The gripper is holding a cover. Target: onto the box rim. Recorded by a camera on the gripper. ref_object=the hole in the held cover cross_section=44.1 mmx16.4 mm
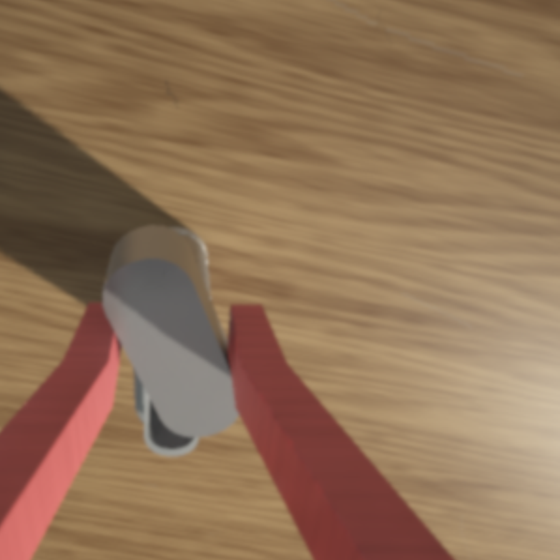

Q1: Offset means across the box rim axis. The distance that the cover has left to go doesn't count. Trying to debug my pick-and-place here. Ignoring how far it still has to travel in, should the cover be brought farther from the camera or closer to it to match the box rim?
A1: Farther

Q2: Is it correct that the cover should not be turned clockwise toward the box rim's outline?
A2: No

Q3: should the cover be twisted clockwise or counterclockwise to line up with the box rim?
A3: clockwise

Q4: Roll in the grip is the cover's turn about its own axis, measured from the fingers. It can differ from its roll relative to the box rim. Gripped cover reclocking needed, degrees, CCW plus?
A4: -22°

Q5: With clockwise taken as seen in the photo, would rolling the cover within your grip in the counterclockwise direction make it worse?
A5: Yes
